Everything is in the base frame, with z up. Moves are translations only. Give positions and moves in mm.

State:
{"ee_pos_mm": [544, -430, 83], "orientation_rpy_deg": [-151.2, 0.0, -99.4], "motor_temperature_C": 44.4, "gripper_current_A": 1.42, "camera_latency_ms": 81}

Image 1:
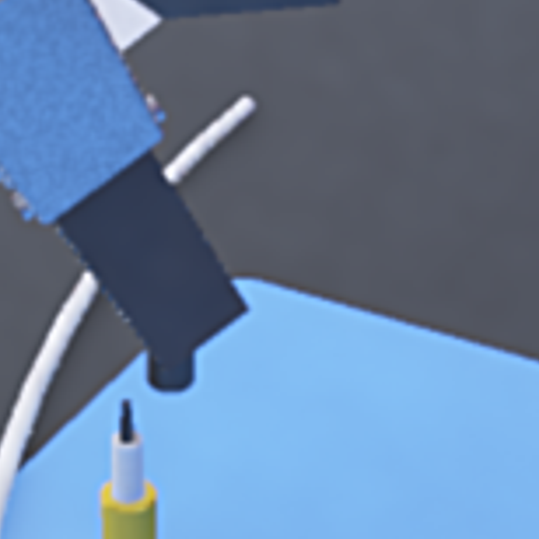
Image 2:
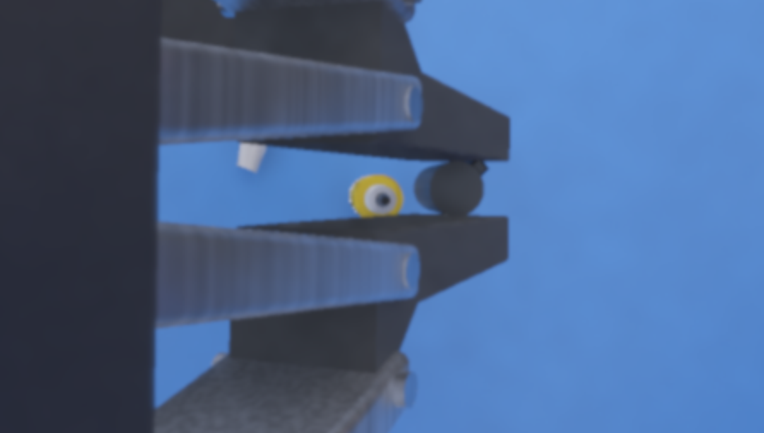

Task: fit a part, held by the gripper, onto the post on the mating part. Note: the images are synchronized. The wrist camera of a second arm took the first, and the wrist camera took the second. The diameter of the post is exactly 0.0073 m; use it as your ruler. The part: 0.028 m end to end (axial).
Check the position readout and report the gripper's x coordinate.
544
